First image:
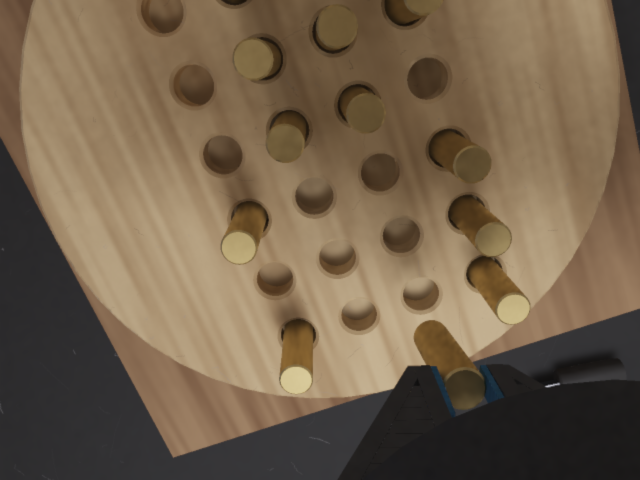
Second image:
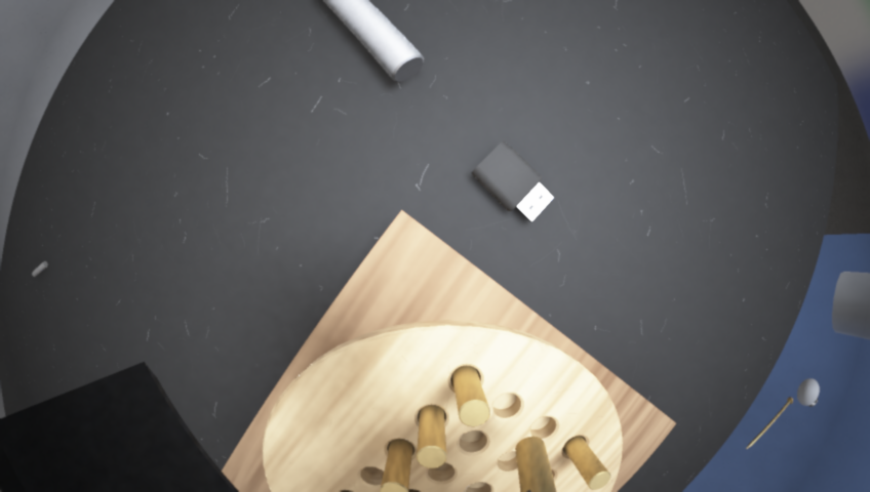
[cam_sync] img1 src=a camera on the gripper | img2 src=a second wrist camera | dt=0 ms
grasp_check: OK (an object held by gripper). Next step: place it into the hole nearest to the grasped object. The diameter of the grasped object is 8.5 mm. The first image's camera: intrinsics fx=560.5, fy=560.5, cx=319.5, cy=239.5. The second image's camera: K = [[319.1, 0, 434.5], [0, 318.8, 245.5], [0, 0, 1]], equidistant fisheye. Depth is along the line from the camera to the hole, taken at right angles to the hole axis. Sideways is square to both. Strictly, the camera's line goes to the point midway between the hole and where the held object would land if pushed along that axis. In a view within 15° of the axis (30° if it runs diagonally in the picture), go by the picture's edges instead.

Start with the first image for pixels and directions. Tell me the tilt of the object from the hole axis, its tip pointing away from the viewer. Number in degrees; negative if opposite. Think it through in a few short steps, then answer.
If it were straight, the object would be seen about 30° from end-on
It's seen about 22° from end-on
Its tail end leans 30 - 22 = 8° toward the viewer, so its tip points away from the viewer
Answer: +8
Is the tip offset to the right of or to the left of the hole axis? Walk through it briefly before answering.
Tip at (430, 336), hole at (421, 295)
Gap along the axis ≈ 23.2 mm
Pushed straight in, it lands at (414, 297)
Its miss has a component of 7.5 px to the left
Scale that way ≈ 3.57 px/mm
Offset = 7.5 / 3.57 = 2.1 mm
Answer: Left
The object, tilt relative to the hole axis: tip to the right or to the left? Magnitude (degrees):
Left, 4°
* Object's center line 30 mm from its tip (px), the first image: (462, 387)
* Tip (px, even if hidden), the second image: (529, 446)
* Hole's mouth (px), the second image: (507, 407)
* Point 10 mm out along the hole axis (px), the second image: (514, 421)
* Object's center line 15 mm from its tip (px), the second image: (536, 482)
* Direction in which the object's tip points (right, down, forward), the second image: [0.13, -0.09, 0.99]
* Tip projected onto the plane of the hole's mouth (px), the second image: (512, 409)
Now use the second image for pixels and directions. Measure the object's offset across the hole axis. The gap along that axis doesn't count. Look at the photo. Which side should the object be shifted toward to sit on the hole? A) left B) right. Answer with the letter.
A
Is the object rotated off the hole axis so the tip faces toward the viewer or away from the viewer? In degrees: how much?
Toward, 1°
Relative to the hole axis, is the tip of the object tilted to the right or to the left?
Right
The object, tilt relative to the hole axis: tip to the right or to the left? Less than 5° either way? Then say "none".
Right
